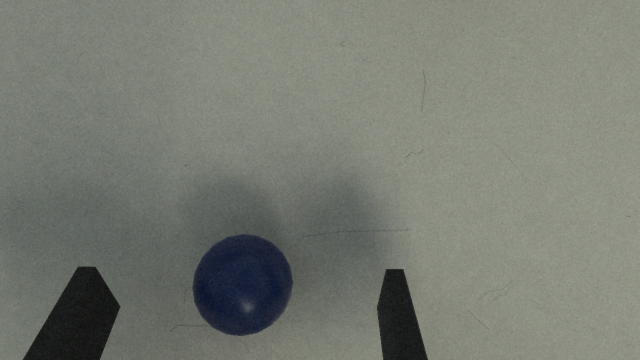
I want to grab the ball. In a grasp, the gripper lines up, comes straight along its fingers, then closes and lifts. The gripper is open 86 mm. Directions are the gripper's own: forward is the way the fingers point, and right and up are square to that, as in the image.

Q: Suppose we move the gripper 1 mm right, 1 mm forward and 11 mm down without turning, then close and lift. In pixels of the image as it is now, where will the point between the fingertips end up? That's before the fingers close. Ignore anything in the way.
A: (251, 305)

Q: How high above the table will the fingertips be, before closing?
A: 12 mm

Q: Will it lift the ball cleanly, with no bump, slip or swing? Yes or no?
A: Yes
